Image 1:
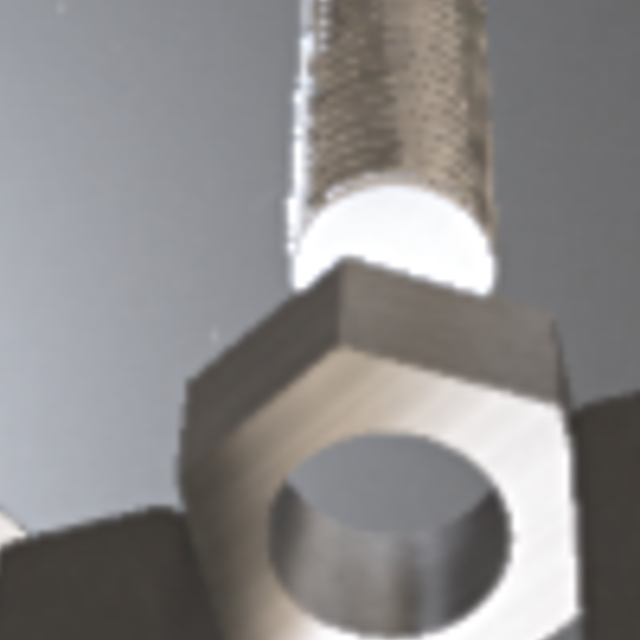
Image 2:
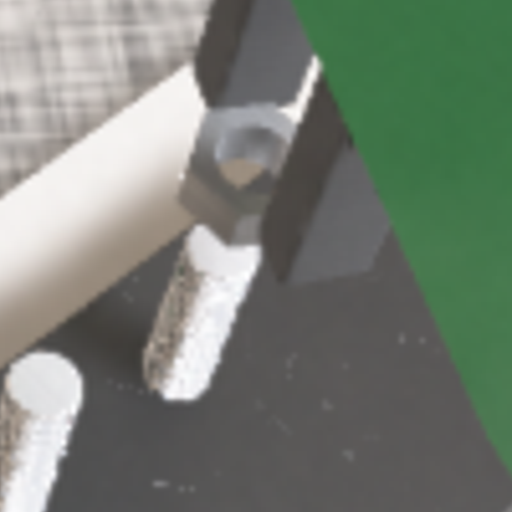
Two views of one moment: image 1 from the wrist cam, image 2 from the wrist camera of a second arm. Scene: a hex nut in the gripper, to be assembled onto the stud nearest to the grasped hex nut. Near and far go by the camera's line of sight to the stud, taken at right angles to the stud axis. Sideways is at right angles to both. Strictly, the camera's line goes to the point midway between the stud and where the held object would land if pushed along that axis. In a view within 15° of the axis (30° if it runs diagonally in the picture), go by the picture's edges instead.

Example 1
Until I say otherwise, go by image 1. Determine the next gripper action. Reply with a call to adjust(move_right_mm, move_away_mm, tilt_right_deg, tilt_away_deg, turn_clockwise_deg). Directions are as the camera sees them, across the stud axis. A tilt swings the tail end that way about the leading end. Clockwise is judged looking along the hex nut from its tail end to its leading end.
adjust(0.0, 0.1, 1, 1, 0)
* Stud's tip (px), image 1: (393, 273)
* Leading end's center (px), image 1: (392, 434)
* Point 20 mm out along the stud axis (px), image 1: (392, 570)
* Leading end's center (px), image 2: (244, 193)
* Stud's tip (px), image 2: (223, 248)
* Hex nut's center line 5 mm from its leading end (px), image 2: (253, 168)
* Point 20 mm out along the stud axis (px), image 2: (261, 150)
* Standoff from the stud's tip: 11.6 mm
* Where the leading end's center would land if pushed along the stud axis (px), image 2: (222, 248)
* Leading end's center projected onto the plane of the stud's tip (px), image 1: (392, 271)
